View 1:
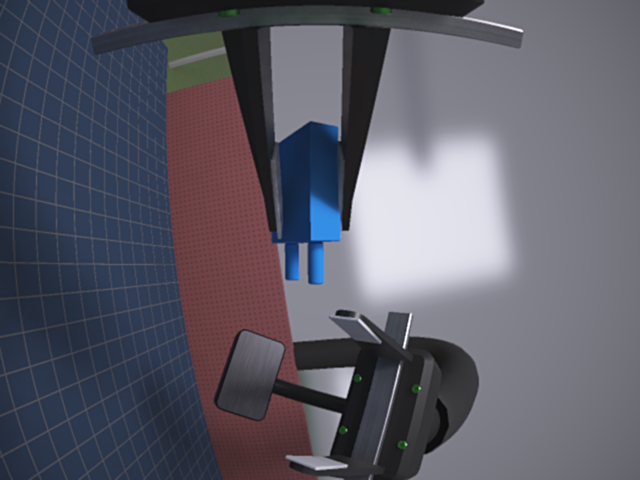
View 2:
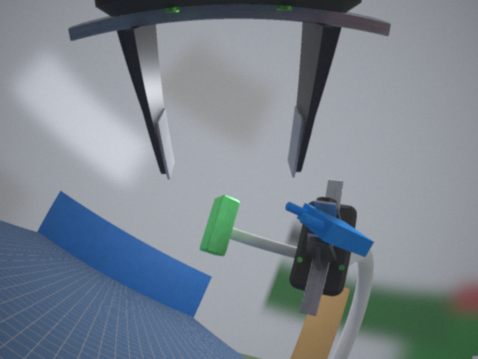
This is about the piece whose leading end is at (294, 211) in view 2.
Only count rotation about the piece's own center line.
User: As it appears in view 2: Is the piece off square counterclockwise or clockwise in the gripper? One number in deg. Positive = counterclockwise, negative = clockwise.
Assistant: -29

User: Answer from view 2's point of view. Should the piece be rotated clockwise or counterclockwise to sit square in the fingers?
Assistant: counterclockwise
